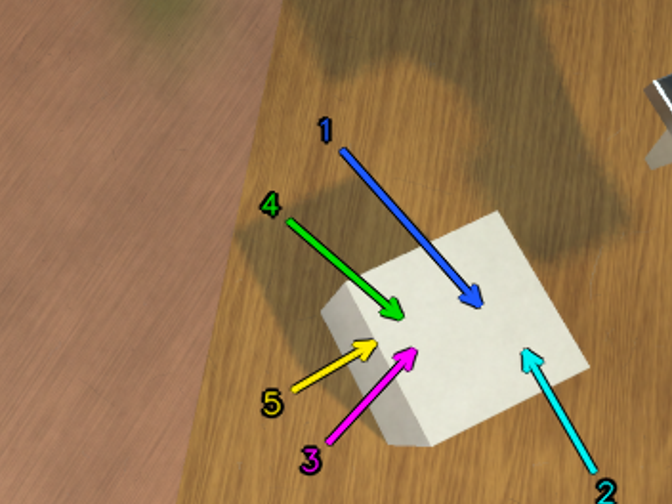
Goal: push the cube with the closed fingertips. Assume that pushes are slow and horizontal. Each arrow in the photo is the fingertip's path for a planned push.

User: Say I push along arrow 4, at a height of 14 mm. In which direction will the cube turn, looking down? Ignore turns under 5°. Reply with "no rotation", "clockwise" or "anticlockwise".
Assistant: no rotation
